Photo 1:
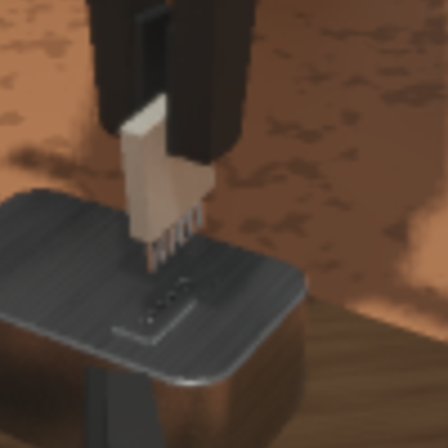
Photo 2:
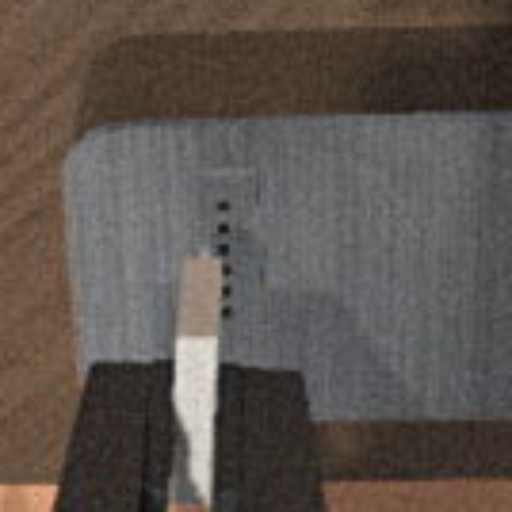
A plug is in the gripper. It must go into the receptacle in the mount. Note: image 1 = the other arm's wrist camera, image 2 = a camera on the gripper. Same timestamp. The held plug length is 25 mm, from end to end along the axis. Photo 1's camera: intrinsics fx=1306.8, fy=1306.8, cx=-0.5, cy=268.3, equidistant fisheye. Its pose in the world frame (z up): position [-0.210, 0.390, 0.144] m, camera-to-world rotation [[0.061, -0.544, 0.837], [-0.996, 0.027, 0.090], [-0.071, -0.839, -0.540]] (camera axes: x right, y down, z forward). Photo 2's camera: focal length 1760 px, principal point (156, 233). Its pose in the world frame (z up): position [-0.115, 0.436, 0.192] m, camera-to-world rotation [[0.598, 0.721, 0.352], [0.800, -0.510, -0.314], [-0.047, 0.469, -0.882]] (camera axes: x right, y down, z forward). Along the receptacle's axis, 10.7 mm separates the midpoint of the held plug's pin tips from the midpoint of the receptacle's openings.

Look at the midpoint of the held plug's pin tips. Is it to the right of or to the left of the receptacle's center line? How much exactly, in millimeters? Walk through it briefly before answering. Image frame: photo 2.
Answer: Tip at (202, 308), receptacle at (224, 260)
Gap along the axis ≈ 10.7 mm
Pushed straight in, it lands at (204, 257)
Its miss has a component of 20.4 px left
Scale that way ≈ 9.53 px/mm
Offset = 20.4 / 9.53 = 2.1 mm
Answer: 2.1 mm left
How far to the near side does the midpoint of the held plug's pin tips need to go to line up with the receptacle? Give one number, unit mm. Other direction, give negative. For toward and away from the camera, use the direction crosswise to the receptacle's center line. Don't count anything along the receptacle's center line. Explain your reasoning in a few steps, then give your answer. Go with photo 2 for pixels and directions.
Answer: Photo 2: tip at (202, 308), receptacle at (224, 260)
Photo 1: tip at (176, 246), receptacle at (166, 300)
Let g be the gap along the axis, d the offset away from photo 2's camera, and s the offset to the right in photo 2
s ≈ -2.1 mm
In photo 2 it looks 4.8 mm out along the axis: 0.48 g + 0.88 d + 0.01 s = 4.8
In photo 1 it looks 8.0 mm out along the axis: 0.83 g + 0.46 d + 0.33 s = 8.0
Solving: g = 10.7 mm, d = -0.3 mm
Answer: -0.3
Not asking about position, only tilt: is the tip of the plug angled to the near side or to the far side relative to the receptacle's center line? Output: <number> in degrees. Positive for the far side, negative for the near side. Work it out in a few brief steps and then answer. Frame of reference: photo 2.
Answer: Tip at (202, 308)
20 mm back along its center line: (195, 398)
If it were straight, that would be at (196, 421)
The difference has a component of 22.4 px to the near side
At about 9.36 px/mm, that's 22.4 / 9.36 = 2.4 mm
Its rear end leans asin(2.4 / 20) = 7° that way, so its tip points to the far side
Answer: 7
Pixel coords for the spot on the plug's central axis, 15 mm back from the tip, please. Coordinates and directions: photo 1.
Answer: (170, 163)
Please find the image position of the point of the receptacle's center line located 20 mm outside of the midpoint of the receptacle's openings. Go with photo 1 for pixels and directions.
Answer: (165, 187)
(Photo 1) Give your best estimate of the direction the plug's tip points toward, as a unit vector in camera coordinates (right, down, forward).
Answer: [0.14, 0.78, 0.61]
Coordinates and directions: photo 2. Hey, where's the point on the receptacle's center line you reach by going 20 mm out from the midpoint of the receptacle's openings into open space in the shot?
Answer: (222, 362)
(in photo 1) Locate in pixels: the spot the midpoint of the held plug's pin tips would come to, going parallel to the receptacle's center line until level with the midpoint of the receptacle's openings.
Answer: (176, 305)
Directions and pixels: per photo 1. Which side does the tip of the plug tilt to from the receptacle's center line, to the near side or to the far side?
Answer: far side
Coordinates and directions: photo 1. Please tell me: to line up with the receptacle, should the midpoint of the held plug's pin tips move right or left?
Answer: left
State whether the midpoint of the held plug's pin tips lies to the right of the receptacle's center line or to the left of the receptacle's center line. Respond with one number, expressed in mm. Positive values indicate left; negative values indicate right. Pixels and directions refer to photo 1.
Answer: -1.6
